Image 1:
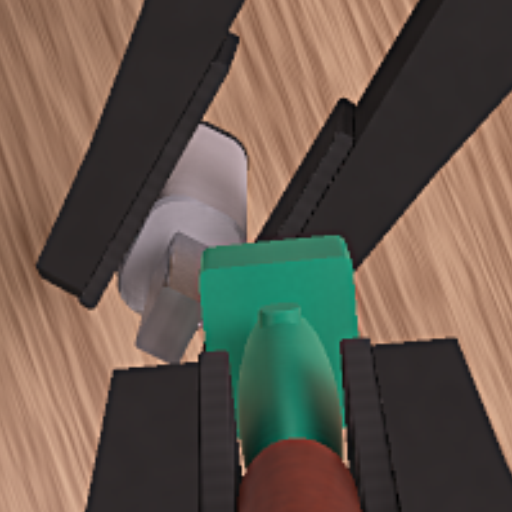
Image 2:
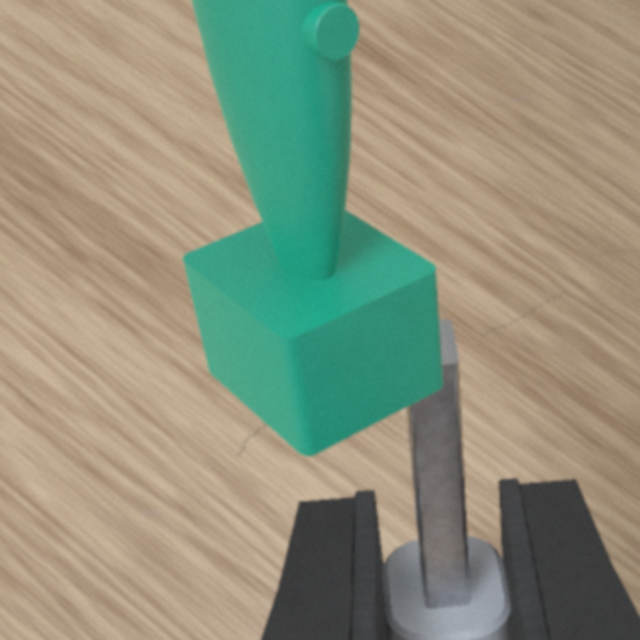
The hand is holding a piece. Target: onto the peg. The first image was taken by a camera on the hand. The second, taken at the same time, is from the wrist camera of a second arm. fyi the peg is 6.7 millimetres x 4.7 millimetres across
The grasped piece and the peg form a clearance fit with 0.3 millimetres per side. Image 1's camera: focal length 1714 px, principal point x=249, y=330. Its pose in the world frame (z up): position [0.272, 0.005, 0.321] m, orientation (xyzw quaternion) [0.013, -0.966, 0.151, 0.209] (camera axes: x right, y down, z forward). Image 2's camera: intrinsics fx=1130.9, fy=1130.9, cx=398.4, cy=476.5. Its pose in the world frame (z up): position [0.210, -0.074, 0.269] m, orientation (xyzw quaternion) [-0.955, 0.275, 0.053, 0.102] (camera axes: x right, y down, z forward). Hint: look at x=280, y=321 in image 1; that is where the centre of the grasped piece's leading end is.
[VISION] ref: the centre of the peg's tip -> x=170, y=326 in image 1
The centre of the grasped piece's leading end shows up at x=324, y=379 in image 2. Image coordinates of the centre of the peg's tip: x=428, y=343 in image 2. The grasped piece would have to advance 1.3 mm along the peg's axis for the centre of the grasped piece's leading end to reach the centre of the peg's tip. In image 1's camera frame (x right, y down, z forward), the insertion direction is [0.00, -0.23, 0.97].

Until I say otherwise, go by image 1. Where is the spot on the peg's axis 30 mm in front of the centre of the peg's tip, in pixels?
x=154, y=414
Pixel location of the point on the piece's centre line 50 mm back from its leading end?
x=297, y=492
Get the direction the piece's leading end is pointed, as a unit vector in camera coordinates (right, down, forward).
[-0.01, -0.23, 0.97]
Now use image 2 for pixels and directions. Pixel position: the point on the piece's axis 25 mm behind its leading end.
x=278, y=76
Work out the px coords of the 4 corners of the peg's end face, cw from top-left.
x=397, y=324, x=451, y=318, x=459, y=363, x=403, y=368
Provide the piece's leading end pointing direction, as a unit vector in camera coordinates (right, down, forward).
[0.08, 0.75, 0.66]
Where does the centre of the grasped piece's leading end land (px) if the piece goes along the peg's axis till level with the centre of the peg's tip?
x=326, y=392
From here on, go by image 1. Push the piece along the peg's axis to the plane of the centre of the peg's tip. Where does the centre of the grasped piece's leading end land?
x=279, y=318
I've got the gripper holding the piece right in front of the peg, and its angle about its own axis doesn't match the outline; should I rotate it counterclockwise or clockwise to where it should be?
Rotate it 33° clockwise.
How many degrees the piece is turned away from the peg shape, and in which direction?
33° counterclockwise
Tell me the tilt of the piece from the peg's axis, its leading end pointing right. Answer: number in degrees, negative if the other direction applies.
0
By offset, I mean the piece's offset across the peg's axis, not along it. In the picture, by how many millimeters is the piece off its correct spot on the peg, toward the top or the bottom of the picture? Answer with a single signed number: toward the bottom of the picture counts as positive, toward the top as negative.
-0.8 mm
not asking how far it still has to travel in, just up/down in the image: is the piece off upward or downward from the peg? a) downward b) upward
b
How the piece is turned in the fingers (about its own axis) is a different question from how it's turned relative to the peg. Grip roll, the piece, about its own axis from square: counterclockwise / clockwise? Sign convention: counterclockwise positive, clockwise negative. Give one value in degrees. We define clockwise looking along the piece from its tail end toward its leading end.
0
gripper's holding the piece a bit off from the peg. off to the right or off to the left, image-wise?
to the right
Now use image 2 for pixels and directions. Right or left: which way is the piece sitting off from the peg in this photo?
left
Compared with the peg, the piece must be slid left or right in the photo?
Right
